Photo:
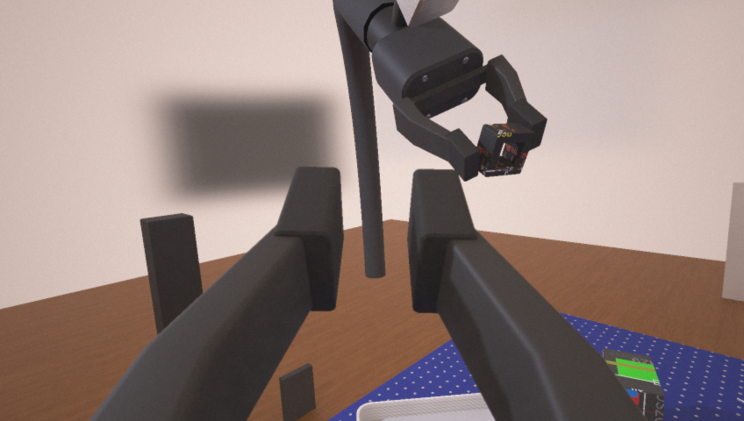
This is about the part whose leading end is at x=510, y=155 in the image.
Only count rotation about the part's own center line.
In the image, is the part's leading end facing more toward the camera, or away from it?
toward
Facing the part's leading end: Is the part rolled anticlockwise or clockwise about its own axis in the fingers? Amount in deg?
clockwise, 24°
